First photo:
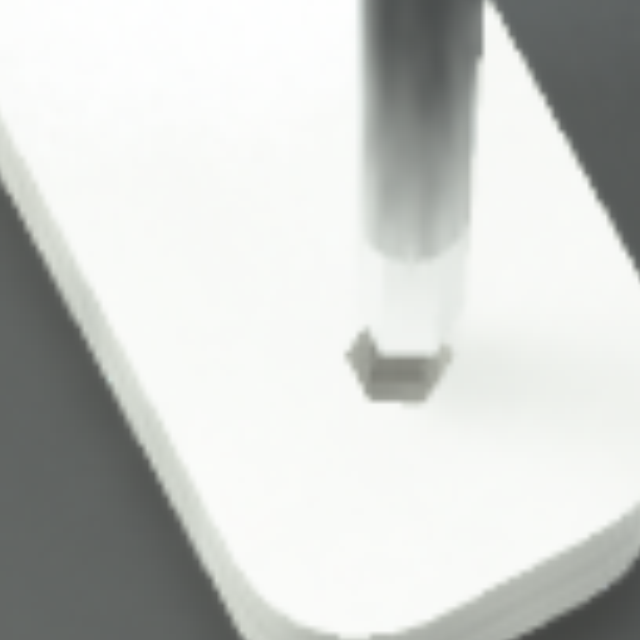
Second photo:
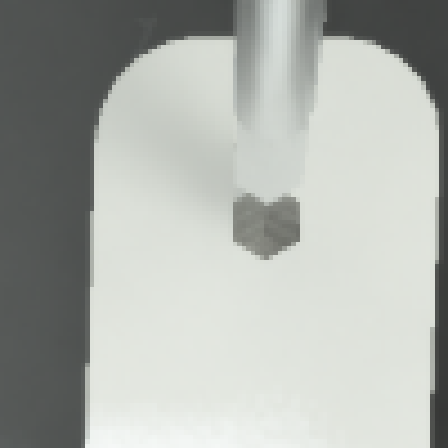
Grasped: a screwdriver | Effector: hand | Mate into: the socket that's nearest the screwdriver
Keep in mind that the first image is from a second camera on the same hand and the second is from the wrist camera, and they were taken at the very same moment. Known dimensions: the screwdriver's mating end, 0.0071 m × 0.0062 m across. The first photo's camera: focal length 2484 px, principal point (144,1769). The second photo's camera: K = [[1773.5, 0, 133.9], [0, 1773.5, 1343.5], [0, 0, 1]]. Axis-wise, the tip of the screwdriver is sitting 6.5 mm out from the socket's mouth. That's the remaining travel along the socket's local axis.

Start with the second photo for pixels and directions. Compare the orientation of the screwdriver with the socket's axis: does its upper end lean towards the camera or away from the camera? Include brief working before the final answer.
Leading end at (269,166)
10 mm back along its center line: (274,97)
If it were straight, that would be at (273,93)
The difference has a component of 4.4 px towards the camera
At about 11.84 px/mm, that's 4.4 / 11.84 = 0.4 mm
Its upper end leans asin(0.4 / 10) = 2° that way, so its leading end points away from the camera
=> towards
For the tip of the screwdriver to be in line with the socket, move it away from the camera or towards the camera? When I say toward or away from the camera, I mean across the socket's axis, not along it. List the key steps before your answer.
The second photo: leading end at (269,166), socket at (266,221)
The first photo: leading end at (410,311), socket at (399,356)
Let g be the gap along the axis, d the offset away from the second photo's camera, and s the offset to the right in the second photo
s ≈ 0.0 mm
In the second photo it looks 4.2 mm out along the axis: 0.51 g + 0.86 d = 4.2
In the first photo it looks 2.6 mm out along the axis: 0.52 g - 0.75 d - 0.42 s = 2.6
Solving: g = 6.5 mm, d = 1.0 mm
=> towards
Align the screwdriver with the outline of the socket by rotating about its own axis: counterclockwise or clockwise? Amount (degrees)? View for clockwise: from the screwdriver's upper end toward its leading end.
0°
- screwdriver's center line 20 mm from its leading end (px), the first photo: (417,87)
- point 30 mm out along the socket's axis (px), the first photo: (419,36)
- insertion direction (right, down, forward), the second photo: [0.04, -0.03, 1.00]
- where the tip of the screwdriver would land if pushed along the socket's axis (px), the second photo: (266,209)
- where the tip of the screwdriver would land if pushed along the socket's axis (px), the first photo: (406,370)
